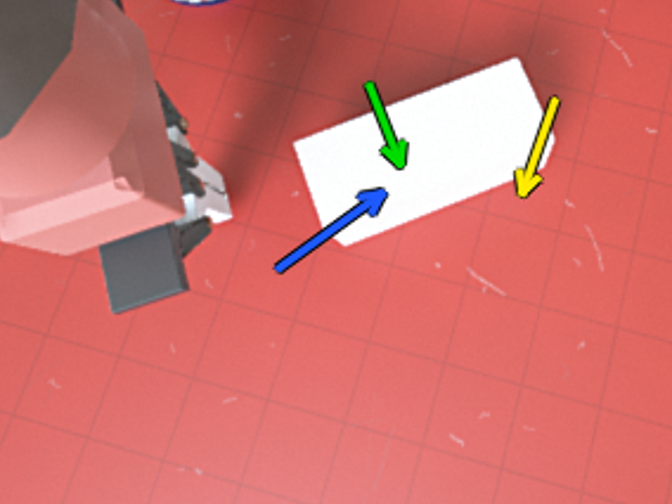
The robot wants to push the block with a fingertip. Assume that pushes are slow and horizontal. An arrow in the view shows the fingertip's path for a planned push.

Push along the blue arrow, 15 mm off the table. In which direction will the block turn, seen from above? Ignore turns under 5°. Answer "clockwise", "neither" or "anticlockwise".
neither
